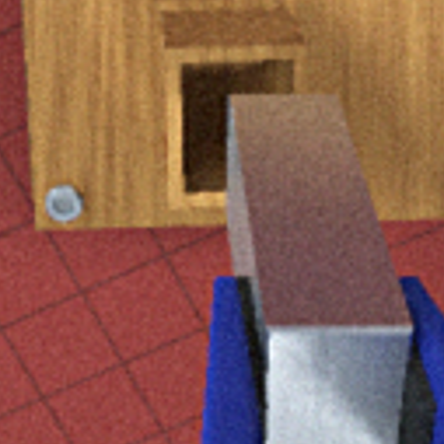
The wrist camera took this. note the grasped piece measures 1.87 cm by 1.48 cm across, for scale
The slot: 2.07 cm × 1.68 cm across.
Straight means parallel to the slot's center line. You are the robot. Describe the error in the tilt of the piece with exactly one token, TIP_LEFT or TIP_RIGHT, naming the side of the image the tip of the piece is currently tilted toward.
TIP_RIGHT
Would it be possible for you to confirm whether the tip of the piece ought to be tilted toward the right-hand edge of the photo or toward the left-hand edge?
It ought to be tilted toward the left-hand edge.
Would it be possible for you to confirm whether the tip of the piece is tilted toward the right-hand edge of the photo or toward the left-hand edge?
It is tilted toward the right-hand edge.
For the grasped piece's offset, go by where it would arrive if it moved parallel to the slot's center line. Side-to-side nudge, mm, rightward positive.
-5 mm
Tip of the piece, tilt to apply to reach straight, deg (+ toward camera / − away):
-10°
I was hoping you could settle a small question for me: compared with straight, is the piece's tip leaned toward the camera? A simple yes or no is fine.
Yes
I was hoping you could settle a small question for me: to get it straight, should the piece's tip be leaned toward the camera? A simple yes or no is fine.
No
